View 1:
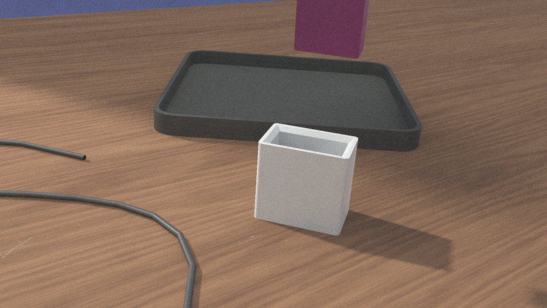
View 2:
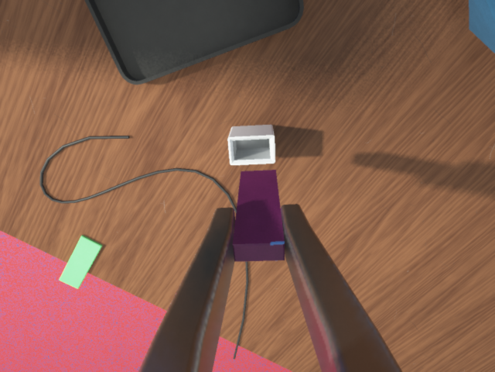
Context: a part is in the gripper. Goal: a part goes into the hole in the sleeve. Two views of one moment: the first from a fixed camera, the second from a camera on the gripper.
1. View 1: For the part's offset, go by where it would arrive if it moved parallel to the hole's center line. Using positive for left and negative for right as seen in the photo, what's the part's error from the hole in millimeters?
-3.5 mm
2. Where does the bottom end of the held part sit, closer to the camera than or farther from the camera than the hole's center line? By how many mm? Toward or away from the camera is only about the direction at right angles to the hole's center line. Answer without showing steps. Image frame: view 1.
6.5 mm closer
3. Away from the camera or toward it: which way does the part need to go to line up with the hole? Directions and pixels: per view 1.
away
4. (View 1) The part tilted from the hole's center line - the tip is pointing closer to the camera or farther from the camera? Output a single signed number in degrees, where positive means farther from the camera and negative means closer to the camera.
+3.7
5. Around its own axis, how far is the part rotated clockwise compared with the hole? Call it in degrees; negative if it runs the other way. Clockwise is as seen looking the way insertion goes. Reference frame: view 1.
0.0
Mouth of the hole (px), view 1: (309, 140)
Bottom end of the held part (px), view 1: (328, 51)
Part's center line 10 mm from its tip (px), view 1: (331, 21)
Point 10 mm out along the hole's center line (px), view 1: (311, 114)
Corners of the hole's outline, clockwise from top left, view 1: (279, 126), (349, 138), (341, 154), (268, 141)
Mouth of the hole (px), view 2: (251, 150)
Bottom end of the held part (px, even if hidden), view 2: (258, 176)
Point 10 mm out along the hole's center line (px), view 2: (251, 155)
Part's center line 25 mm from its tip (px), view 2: (258, 197)
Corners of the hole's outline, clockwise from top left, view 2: (232, 141), (270, 139), (270, 159), (233, 161)
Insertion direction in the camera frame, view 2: [0.03, -0.42, 0.91]
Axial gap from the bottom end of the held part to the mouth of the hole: 35.1 mm
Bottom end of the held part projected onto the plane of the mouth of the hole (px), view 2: (258, 157)
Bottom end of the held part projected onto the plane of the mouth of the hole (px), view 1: (318, 148)
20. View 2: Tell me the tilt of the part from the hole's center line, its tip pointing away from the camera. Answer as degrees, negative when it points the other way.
-3.8
